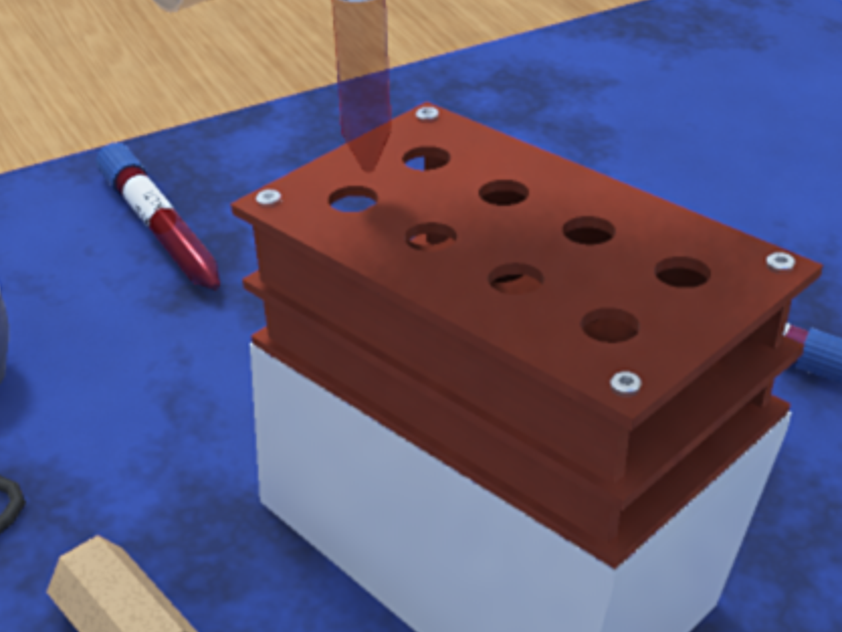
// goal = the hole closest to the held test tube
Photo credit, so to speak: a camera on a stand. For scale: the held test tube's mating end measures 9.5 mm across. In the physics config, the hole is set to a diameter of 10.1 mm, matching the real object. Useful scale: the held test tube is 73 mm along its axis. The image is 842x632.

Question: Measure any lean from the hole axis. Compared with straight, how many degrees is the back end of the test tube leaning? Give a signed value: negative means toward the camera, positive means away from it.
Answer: -4°
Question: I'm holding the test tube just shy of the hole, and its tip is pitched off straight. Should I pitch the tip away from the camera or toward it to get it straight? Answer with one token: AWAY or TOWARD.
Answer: TOWARD
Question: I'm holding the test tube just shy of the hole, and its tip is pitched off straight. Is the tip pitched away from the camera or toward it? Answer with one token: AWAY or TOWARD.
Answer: AWAY
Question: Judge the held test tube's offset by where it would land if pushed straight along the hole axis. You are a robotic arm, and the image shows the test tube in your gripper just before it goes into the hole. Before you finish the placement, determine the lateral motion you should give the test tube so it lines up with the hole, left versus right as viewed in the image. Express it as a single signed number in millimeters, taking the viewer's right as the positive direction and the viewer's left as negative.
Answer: -3.4 mm
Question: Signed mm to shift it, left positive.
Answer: 3.4 mm
